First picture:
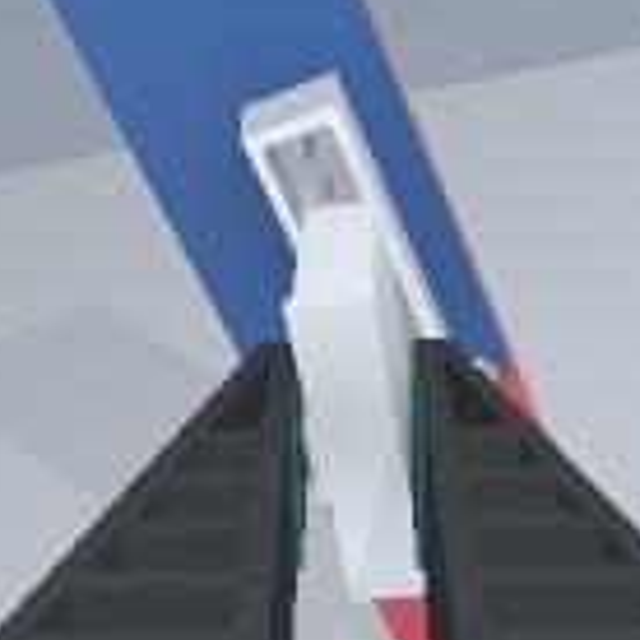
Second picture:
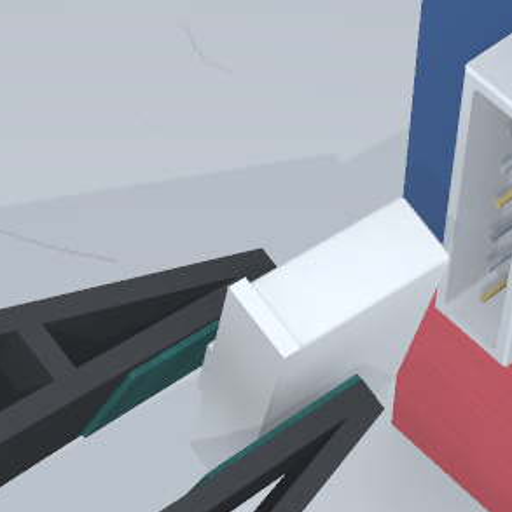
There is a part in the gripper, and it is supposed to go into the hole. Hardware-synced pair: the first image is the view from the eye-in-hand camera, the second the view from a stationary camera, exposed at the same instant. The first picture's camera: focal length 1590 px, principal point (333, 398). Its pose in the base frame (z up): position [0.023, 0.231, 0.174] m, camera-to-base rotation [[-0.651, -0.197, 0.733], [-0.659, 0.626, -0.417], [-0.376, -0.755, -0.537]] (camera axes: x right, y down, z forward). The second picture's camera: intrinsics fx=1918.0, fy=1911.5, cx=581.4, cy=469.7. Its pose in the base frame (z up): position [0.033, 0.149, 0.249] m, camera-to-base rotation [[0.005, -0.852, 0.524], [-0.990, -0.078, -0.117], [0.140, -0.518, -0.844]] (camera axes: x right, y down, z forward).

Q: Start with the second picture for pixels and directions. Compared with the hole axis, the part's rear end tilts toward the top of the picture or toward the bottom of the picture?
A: Up
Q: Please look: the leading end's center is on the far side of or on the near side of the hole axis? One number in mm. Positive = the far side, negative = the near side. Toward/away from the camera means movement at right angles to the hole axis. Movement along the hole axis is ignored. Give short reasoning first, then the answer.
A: The second picture: leading end at (391, 308), hole at (485, 228)
The first picture: leading end at (368, 347), hole at (356, 268)
Let g be the gap along the axis, d the offset away from the second picture's camera, and s the offset downward in the second picture
s ≈ 1.1 mm
In the second picture it looks 13.6 mm out along the axis: 0.87 g + 0.5 d = 13.6
In the first picture it looks 9.3 mm out along the axis: 0.5 g + 0.85 d + 0.13 s = 9.3
Solving: g = 14.3 mm, d = 2.4 mm
Answer: 2.4
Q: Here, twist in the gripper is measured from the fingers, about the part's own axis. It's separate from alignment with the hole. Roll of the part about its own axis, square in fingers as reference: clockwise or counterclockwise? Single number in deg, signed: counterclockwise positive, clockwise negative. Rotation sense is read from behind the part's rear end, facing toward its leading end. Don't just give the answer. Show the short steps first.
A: Across its leading end, its midline runs from (368, 279) to (414, 338)
Square in the fingers, that would run from (369, 277) to (413, 340)
So it's rolled about 9° counterclockwise
Answer: 9
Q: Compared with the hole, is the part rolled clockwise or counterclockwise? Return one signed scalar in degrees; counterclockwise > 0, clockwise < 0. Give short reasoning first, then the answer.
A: Across its leading end, its midline runs from (368, 279) to (414, 338)
Matched to the hole, that would run from (367, 283) to (415, 334)
So it's rolled about 12° clockwise
Answer: -12
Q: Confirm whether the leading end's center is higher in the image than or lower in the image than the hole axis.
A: Lower
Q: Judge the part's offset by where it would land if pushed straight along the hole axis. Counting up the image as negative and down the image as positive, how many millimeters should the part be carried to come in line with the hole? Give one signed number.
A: -1.1 mm
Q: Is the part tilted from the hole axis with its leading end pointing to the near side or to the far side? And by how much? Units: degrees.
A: 2° to the near side
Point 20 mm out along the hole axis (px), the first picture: (363, 356)
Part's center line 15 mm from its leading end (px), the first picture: (363, 424)
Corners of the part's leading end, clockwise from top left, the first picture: (302, 208), (377, 198), (427, 470), (360, 477)
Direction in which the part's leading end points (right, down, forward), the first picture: [0.05, -0.59, 0.80]
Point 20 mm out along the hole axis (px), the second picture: (355, 323)
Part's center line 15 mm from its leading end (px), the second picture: (282, 375)
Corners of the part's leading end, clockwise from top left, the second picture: (402, 192), (453, 256), (382, 408), (339, 353)
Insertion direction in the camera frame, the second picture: [0.68, -0.57, 0.46]
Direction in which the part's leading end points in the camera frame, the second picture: [0.74, -0.51, 0.44]
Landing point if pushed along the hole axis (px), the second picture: (482, 241)
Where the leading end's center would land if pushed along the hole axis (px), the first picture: (363, 284)
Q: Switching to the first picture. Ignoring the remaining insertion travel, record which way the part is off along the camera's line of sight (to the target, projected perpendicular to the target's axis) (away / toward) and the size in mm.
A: Away, 2.4 mm
